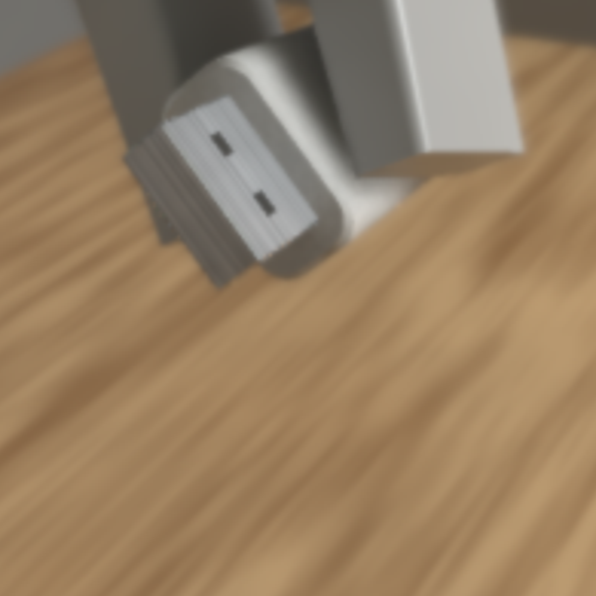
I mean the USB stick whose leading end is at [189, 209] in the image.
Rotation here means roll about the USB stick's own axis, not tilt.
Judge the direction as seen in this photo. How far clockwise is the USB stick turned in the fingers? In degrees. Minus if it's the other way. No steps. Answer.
-15.9
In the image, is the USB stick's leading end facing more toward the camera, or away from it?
toward
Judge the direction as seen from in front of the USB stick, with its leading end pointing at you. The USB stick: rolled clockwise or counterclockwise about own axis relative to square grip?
counterclockwise
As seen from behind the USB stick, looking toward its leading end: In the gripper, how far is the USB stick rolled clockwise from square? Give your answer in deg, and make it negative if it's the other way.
15.9
